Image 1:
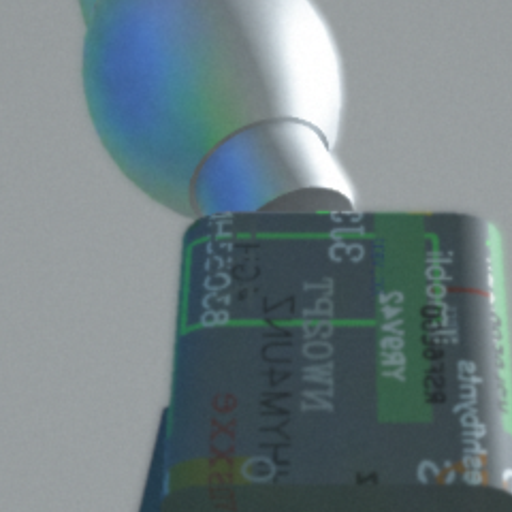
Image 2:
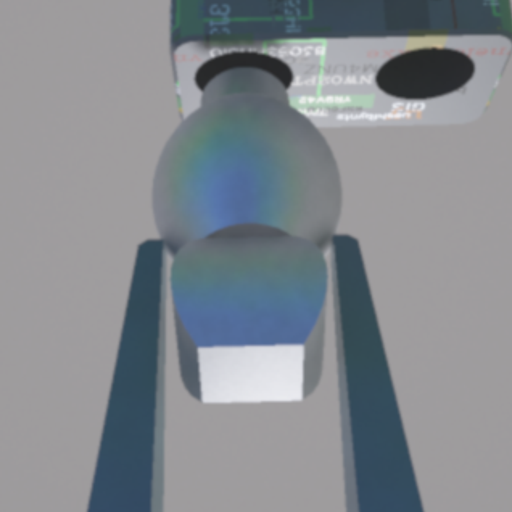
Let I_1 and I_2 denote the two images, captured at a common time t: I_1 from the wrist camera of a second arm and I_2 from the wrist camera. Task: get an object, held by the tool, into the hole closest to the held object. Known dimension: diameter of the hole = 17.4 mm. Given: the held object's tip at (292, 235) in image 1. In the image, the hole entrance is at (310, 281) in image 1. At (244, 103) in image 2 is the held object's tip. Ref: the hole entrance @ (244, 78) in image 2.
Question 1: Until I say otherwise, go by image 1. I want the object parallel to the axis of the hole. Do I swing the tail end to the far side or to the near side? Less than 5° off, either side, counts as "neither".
neither
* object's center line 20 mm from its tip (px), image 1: (224, 107)
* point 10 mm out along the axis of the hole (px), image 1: (311, 206)
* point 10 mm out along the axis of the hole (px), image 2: (245, 129)
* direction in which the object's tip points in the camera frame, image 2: [-0.03, -0.69, 0.73]
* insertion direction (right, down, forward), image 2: [-0.03, -0.92, 0.38]
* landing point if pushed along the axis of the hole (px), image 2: (244, 72)
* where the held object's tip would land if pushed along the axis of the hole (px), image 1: (291, 281)
